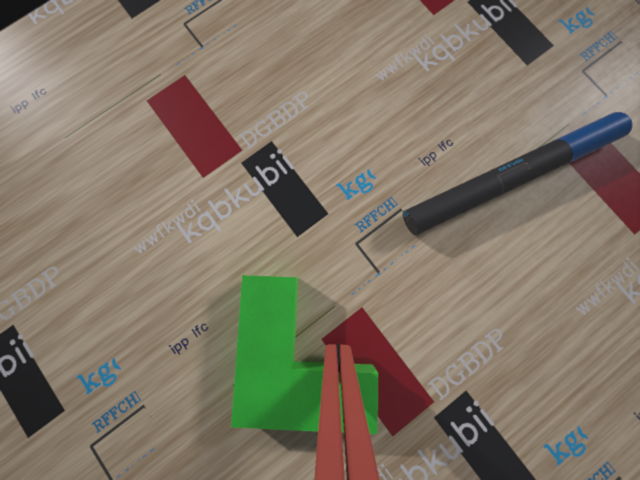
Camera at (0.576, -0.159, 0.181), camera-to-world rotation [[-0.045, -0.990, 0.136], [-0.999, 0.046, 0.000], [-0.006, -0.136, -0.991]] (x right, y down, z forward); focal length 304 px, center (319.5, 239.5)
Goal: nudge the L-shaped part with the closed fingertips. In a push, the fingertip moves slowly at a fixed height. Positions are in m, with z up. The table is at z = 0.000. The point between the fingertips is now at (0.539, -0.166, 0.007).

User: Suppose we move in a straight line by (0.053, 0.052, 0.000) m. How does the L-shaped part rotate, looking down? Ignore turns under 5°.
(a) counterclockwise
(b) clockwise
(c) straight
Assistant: a

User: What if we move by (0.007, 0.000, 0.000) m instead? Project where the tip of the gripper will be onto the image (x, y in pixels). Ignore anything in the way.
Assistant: (337, 336)

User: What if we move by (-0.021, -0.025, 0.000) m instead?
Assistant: (386, 386)

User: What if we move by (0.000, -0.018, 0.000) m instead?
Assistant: (370, 346)

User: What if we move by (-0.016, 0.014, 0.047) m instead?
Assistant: (309, 421)

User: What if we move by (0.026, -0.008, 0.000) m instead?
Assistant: (349, 300)
